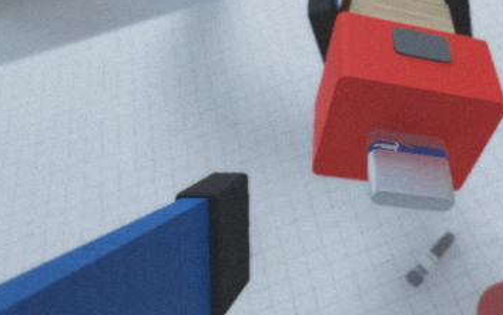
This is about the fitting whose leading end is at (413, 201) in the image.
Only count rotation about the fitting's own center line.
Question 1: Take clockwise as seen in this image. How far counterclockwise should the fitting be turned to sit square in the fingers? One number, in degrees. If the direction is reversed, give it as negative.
26.2
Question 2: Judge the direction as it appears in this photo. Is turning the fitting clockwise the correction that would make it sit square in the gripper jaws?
no
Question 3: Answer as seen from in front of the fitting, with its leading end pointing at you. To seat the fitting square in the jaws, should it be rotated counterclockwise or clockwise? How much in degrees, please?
counterclockwise, 26.2°
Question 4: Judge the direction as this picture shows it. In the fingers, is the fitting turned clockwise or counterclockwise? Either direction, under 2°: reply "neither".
clockwise
